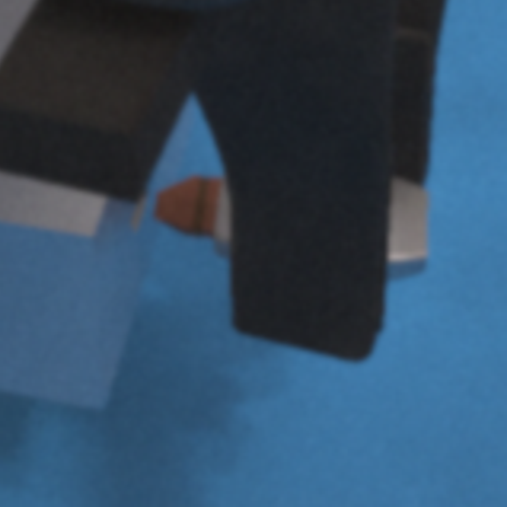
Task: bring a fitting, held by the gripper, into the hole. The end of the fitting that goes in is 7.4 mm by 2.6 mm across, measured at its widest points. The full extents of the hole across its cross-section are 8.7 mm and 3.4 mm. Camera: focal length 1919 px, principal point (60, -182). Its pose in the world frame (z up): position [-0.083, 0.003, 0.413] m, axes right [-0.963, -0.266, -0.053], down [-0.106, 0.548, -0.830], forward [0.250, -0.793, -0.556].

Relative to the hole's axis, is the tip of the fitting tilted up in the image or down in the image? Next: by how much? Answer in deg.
down, 4°
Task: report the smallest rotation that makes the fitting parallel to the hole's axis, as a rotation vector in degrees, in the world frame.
[0, 0, -6]
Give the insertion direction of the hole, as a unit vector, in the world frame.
[1.00, 0.00, 0.00]
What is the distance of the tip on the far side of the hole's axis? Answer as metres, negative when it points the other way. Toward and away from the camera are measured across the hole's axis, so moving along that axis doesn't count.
0.0015
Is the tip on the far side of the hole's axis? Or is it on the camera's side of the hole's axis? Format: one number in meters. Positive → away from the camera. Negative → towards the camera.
0.0015
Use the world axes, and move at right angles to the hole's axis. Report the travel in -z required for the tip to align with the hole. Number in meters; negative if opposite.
-0.0012
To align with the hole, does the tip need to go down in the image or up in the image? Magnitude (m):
up, 0.0001 m
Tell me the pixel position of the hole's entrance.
(141, 204)
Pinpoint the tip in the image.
(155, 207)
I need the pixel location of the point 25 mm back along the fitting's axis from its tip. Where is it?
(404, 228)
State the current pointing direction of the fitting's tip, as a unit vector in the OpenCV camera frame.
[-0.98, -0.05, 0.17]
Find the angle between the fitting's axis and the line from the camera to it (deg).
84°
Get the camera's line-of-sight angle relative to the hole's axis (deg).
79°
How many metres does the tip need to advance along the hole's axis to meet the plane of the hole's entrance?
0.0012 m
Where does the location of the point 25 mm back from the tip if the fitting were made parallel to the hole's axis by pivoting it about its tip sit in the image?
(402, 247)
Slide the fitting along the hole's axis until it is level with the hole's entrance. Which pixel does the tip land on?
(143, 205)
